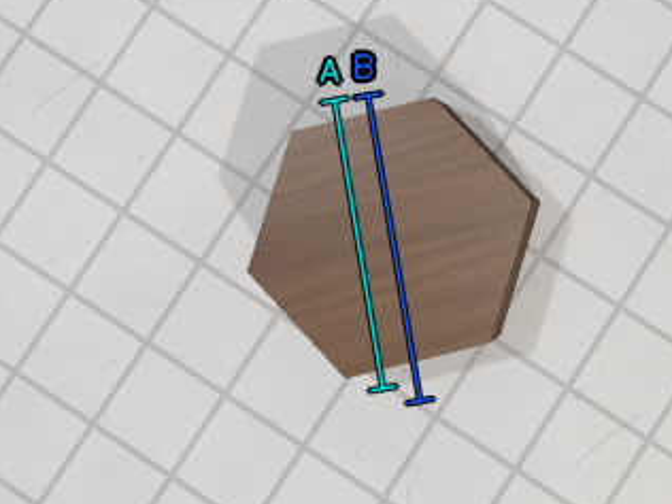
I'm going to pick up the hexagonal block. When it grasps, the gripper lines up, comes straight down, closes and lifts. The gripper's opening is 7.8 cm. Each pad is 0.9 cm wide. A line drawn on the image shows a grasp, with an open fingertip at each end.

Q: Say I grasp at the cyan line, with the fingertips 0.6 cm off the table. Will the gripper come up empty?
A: No.
